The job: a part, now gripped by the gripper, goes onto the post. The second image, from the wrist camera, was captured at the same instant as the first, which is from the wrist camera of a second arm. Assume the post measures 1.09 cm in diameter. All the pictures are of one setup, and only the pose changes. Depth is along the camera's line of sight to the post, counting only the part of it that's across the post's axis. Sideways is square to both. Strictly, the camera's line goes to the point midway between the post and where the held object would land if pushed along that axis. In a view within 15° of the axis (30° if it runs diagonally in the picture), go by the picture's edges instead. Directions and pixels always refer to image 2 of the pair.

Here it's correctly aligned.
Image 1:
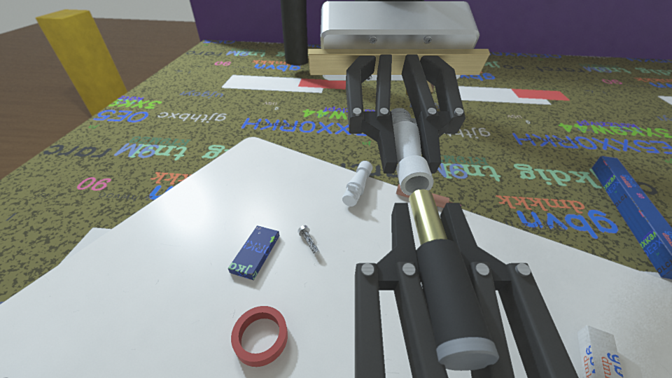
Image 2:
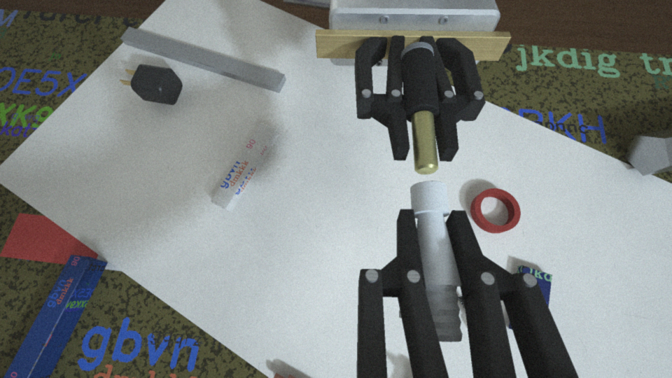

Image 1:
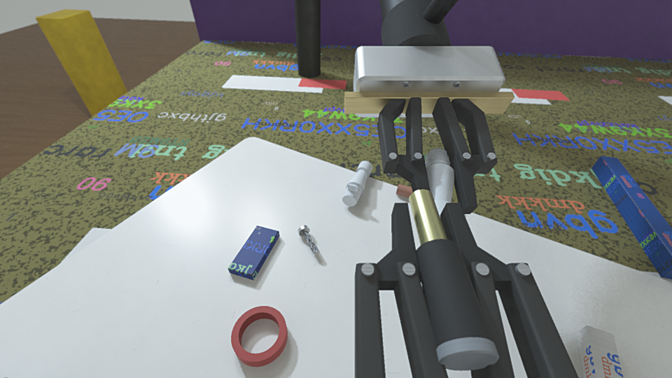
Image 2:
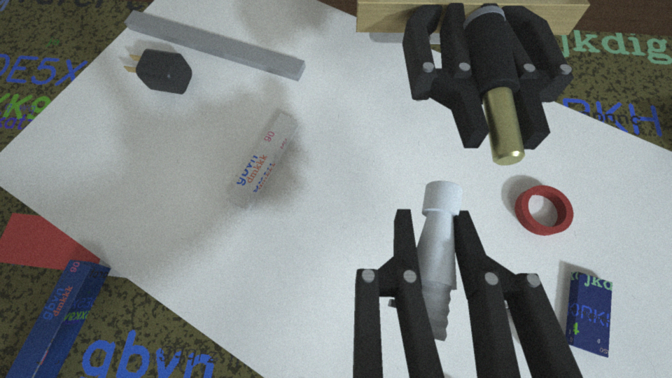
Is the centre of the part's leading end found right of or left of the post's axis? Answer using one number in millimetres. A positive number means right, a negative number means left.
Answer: -26.0
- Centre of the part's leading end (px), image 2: [443, 188]
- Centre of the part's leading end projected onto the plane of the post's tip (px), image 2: [443, 184]
